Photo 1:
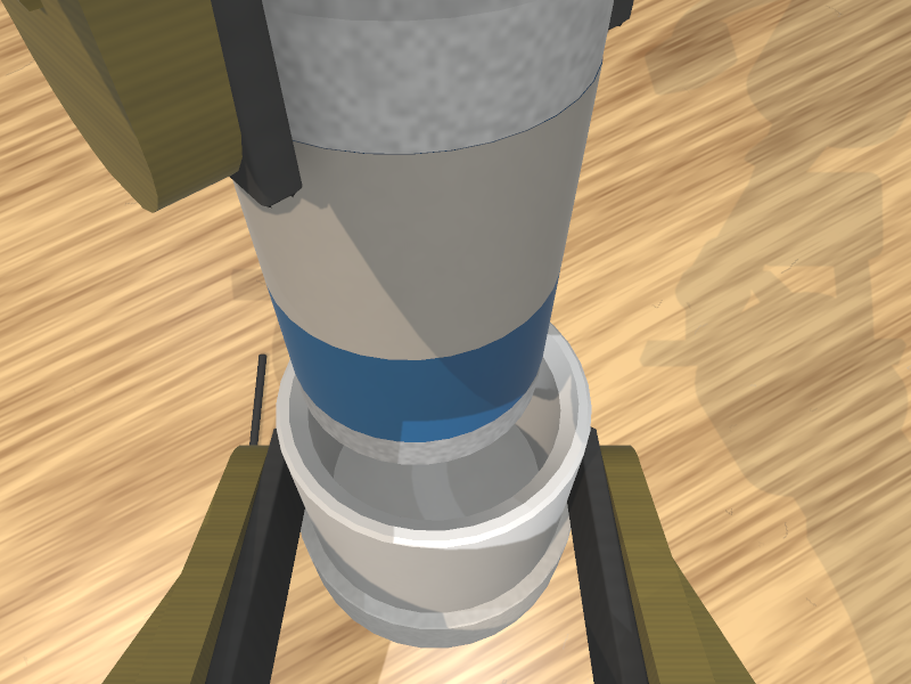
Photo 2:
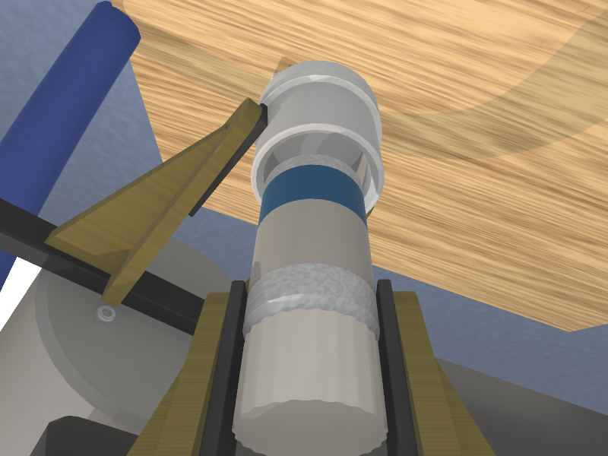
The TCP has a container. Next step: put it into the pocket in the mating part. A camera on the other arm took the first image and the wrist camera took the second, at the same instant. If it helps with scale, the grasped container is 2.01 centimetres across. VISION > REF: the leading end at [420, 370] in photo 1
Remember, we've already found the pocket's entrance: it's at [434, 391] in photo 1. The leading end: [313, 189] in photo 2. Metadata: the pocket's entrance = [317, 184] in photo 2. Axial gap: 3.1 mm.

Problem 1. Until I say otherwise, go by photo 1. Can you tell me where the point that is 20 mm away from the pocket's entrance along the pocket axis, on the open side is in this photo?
[430, 223]
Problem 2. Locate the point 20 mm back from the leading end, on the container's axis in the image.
[410, 184]
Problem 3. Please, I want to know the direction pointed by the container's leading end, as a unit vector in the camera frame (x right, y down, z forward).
[-0.01, 0.61, 0.79]
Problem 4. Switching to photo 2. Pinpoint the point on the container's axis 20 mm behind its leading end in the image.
[312, 261]
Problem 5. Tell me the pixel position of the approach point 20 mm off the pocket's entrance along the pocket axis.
[316, 252]
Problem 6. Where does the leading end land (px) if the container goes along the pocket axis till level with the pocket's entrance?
[313, 180]
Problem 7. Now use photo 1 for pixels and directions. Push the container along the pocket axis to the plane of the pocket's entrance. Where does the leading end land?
[421, 390]
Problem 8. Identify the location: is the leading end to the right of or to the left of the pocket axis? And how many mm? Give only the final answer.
1.2 mm left
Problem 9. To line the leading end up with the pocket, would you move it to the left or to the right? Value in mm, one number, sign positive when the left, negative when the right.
-1.2
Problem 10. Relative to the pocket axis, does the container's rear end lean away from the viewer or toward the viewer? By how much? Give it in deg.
0 degrees
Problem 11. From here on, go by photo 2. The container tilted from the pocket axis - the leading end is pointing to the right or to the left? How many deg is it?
0 degrees
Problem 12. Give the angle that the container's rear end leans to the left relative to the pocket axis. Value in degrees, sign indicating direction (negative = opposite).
0
